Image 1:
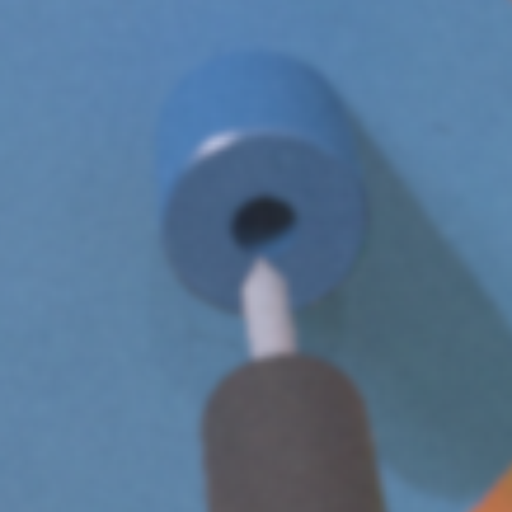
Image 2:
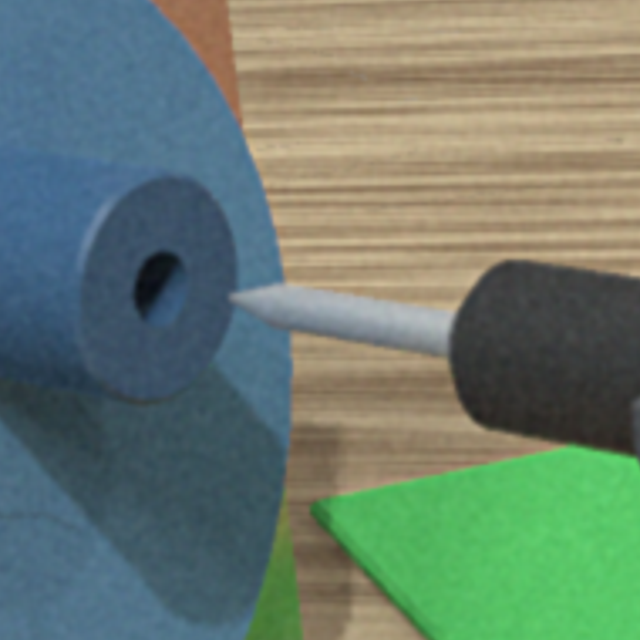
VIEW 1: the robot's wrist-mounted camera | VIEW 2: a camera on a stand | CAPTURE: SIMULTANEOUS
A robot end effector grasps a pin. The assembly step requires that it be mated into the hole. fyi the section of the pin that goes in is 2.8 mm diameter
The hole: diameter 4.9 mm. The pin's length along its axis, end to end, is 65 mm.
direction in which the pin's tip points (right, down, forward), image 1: [0.00, -0.48, 0.88]
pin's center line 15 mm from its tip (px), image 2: (414, 329)
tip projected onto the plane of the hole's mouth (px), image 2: (152, 284)
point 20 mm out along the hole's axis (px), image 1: (284, 362)
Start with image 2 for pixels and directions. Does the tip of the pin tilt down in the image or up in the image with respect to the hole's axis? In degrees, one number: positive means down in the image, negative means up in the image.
0
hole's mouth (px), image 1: (264, 226)
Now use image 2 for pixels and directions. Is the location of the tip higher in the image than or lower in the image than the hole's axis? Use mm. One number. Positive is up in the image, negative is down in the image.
0.2
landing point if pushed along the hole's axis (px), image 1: (255, 220)
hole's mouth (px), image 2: (160, 288)
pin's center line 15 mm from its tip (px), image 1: (276, 369)
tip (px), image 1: (261, 263)
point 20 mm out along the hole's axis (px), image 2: (399, 330)
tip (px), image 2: (230, 297)
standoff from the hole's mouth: 6.8 mm
